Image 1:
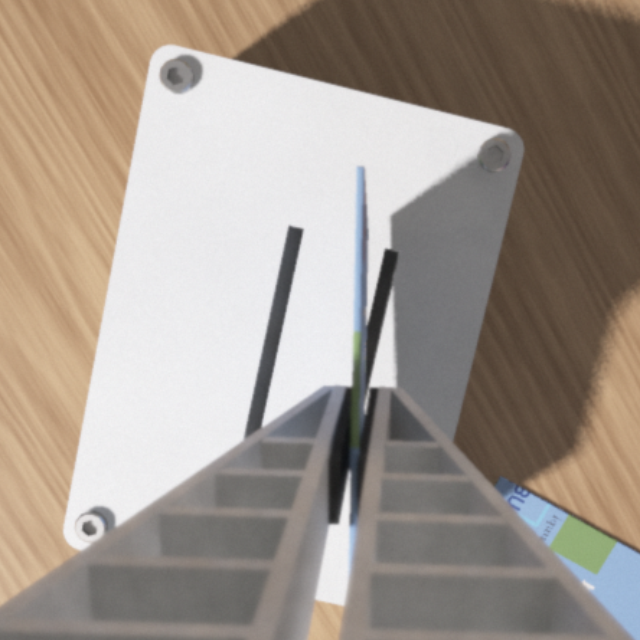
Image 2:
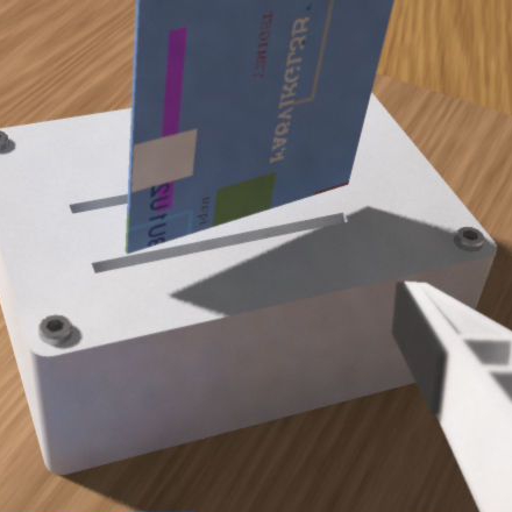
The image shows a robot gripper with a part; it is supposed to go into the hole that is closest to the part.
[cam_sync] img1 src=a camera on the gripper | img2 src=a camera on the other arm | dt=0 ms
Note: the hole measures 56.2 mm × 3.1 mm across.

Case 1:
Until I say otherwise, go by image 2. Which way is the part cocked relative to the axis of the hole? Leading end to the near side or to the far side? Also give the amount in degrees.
1° to the near side
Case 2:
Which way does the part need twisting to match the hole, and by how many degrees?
Clockwise, 12°
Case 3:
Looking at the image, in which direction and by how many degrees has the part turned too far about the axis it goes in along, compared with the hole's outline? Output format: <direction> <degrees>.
counterclockwise 12
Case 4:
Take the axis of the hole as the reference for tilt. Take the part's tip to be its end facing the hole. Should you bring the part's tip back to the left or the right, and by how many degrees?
The right, 3°
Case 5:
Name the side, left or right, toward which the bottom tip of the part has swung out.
left
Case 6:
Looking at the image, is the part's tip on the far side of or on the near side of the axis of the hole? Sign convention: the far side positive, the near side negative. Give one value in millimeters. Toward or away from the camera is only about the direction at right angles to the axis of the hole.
2
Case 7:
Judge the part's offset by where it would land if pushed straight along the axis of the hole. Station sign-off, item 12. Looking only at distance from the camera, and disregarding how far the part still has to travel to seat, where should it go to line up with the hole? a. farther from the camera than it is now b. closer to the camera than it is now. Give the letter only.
b
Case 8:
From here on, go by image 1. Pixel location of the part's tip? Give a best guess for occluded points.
[363, 373]
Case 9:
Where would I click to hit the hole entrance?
[360, 389]
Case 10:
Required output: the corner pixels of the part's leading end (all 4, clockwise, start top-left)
[363, 238], [368, 239], [362, 504], [358, 504]
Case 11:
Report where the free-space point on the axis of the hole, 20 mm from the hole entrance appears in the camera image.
[358, 403]
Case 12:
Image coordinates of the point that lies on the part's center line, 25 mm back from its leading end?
[361, 383]
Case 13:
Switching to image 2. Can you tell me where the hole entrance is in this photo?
[224, 241]
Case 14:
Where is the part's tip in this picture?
[243, 216]
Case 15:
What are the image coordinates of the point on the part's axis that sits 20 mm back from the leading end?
[256, 135]
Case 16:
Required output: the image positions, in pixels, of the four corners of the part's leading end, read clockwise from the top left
[131, 250], [340, 184], [343, 186], [133, 253]
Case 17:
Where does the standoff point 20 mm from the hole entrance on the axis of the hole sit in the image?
[230, 164]
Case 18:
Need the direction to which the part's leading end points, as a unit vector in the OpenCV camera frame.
[-0.11, 0.71, 0.70]
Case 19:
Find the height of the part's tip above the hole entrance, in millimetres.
6
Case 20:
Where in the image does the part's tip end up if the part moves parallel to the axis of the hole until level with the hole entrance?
[241, 237]
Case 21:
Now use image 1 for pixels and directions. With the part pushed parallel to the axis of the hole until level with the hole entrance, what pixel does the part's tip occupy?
[363, 370]
